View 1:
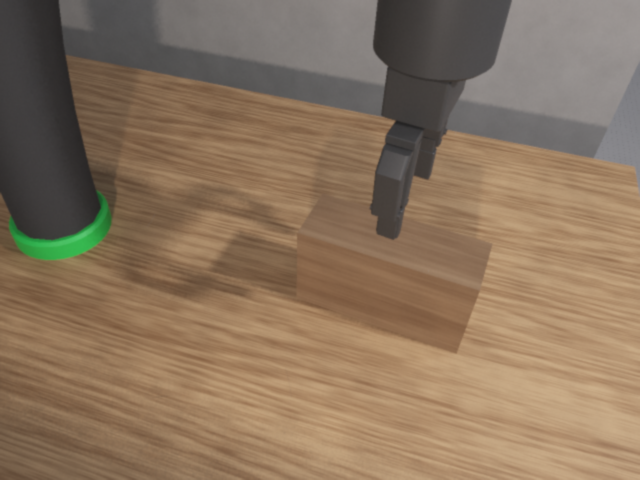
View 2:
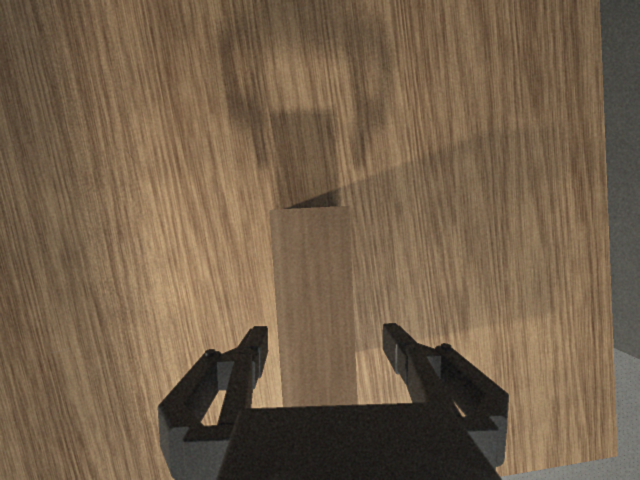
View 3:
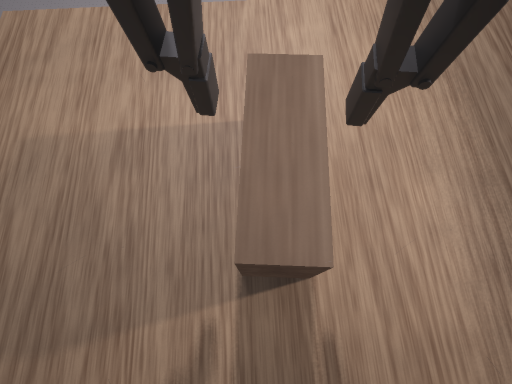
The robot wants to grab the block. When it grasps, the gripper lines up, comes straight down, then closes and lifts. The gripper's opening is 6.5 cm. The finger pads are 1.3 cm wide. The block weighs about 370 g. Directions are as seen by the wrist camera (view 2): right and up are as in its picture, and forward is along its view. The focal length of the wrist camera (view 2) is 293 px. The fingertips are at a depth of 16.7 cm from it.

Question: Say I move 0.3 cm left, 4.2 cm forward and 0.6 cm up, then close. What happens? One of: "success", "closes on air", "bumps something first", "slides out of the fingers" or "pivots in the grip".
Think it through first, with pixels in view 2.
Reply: Open fingertips: (274, 310) and (365, 308)
Their height above the table: 7.3 cm
Way in: clear.
The fingers overlap it by 0.8 cm from their tips.
Width at the pads: 5.3 cm
Once gripped, the pads press on it head-on.
Weight: about 370 g
Center of mass: (314, 296), 0.2 cm horizontally from the middle of where it's gripped
The pads can hold that.
Answer: success

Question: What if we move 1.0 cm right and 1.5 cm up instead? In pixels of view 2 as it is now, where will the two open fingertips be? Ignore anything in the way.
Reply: (285, 312) and (399, 310)

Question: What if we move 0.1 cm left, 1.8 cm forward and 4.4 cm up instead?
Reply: (271, 258) and (374, 257)

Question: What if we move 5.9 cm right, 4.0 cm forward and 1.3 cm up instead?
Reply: (362, 301) and (453, 300)

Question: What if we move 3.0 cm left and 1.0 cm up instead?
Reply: (214, 322) and (329, 319)

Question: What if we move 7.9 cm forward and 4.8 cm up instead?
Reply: (284, 249) and (362, 248)

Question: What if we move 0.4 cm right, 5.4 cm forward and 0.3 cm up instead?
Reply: (286, 310) and (372, 308)

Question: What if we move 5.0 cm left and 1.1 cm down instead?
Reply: (178, 358) and (294, 355)

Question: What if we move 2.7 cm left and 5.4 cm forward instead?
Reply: (245, 314) and (331, 313)
